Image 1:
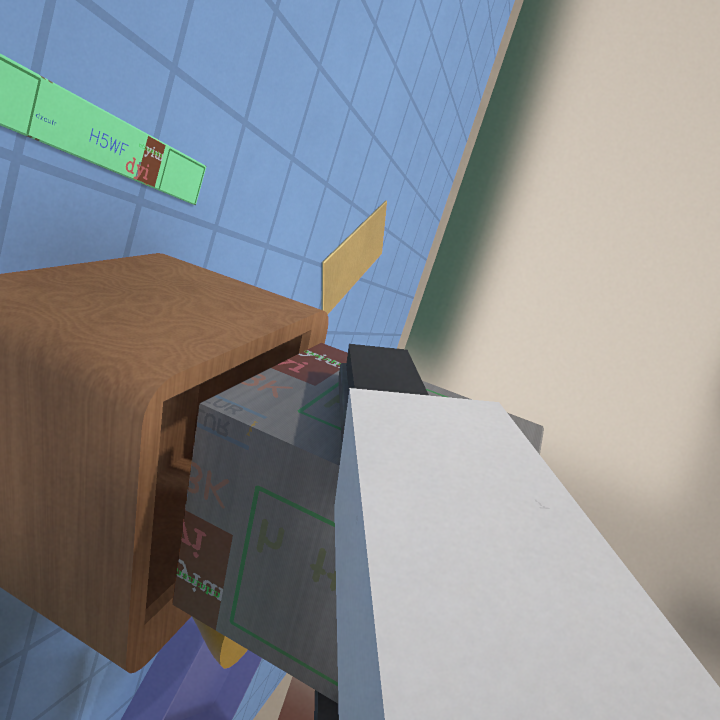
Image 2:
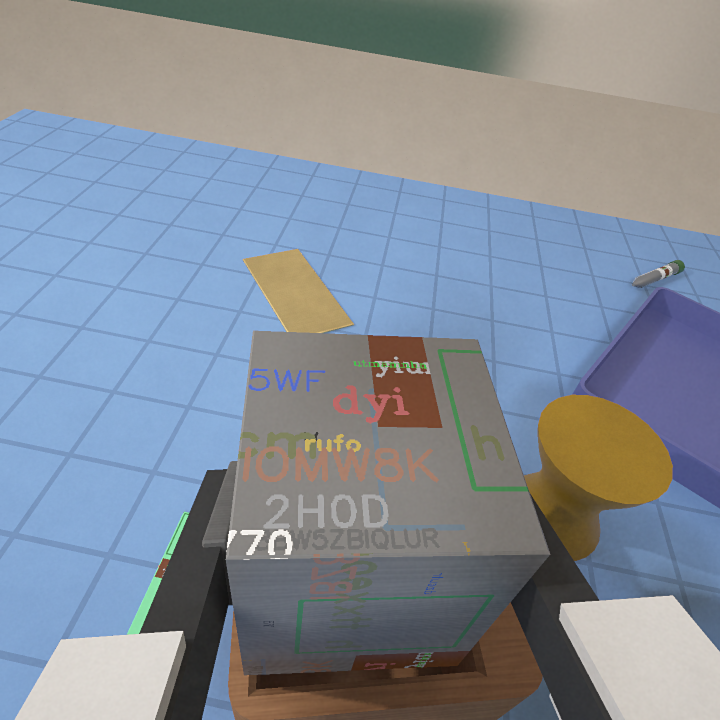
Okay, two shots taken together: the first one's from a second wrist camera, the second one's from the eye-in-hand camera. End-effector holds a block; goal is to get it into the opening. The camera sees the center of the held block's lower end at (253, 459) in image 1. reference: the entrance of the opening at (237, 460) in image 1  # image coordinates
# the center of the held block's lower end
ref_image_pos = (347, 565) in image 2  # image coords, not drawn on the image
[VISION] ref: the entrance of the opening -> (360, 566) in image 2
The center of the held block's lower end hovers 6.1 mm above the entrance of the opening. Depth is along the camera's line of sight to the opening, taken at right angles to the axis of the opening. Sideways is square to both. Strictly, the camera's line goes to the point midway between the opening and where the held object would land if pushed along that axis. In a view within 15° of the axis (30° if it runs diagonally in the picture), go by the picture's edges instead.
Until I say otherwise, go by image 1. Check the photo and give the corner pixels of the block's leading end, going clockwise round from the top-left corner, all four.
(198, 402), (319, 342), (286, 493), (170, 603)

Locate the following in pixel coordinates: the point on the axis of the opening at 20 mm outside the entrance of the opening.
(296, 489)

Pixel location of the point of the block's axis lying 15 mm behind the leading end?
(299, 480)

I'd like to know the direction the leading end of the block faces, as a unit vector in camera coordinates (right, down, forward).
[-0.90, -0.34, 0.28]

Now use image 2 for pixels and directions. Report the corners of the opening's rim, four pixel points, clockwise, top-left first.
(263, 483), (435, 479), (478, 669), (255, 687)

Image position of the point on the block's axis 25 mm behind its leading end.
(356, 526)

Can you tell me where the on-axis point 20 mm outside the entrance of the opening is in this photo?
(367, 537)

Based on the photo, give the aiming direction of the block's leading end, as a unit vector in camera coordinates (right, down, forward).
[-0.11, 0.71, 0.70]

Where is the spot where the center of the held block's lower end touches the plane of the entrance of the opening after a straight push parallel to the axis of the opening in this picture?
(345, 573)

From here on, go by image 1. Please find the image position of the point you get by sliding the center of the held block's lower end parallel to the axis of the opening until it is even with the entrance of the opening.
(235, 450)

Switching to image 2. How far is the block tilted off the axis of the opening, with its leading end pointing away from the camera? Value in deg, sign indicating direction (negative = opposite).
0

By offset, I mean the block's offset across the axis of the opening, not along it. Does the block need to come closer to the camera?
No.

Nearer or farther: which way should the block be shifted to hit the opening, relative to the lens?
Farther

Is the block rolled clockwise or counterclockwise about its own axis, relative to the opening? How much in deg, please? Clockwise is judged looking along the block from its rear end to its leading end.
Clockwise, 2 deg

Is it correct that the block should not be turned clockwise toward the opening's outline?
Yes
